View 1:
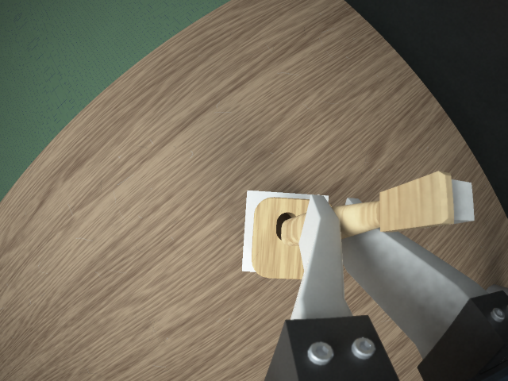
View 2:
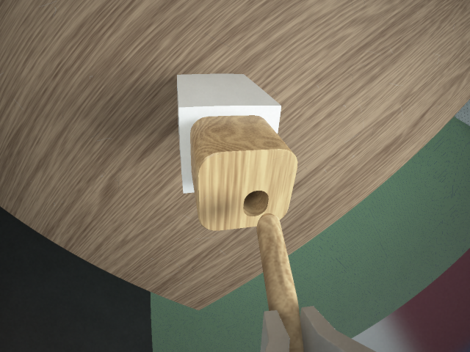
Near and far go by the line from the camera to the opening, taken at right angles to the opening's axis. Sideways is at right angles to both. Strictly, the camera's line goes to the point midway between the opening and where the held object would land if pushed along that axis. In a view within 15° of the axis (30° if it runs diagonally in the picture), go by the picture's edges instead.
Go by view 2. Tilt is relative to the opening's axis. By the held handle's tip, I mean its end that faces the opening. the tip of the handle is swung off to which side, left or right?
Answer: right
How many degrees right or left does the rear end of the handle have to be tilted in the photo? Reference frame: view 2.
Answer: 10° right.
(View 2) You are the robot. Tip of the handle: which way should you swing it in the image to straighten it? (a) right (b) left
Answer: b
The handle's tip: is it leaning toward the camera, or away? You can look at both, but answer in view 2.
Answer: toward
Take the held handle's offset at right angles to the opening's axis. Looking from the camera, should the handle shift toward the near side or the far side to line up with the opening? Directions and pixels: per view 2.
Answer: Far side
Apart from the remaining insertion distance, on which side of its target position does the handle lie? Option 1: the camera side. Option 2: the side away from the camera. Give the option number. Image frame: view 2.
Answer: 1
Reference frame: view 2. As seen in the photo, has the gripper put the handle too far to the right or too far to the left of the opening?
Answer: It has put it too far to the right.
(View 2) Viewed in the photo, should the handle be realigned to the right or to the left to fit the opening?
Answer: Left
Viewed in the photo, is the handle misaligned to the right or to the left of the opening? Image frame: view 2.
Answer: Right
